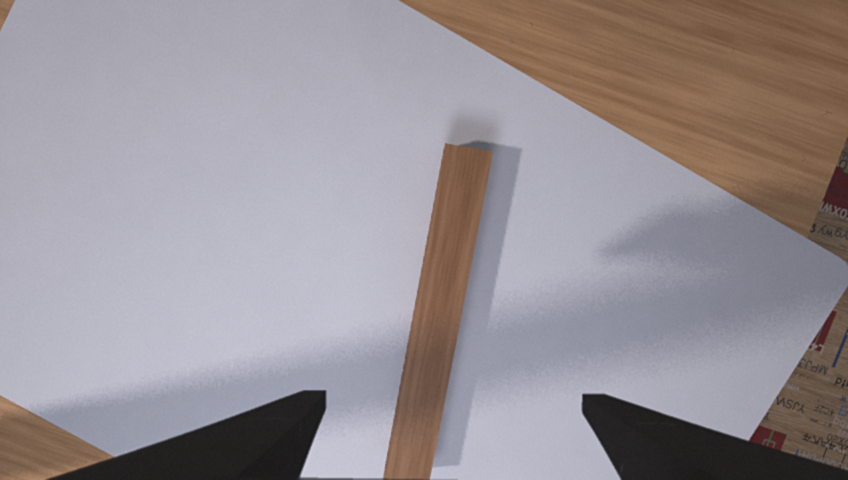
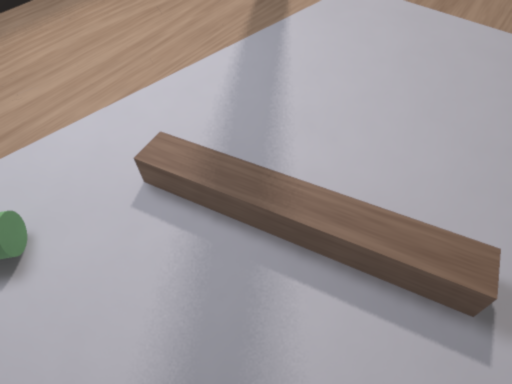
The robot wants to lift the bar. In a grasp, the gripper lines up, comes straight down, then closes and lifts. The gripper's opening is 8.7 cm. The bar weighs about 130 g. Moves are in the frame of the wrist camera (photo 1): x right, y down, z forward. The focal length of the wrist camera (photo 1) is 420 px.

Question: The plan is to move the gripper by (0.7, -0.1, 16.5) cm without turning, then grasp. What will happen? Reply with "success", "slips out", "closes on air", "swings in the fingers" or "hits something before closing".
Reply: success

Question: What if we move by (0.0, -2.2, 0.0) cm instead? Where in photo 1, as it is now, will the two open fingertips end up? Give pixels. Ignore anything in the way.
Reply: (326, 336) and (581, 339)

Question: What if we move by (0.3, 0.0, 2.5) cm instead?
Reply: (349, 375) and (566, 378)

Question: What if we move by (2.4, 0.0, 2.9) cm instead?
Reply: (402, 372) and (614, 374)

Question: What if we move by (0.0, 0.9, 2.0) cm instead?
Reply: (338, 403) and (562, 406)

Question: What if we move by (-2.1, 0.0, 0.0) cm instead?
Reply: (264, 399) and (519, 402)

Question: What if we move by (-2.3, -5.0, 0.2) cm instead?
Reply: (261, 252) and (512, 255)

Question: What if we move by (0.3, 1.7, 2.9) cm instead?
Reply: (350, 413) and (563, 416)

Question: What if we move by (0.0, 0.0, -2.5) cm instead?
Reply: (305, 432) and (615, 436)
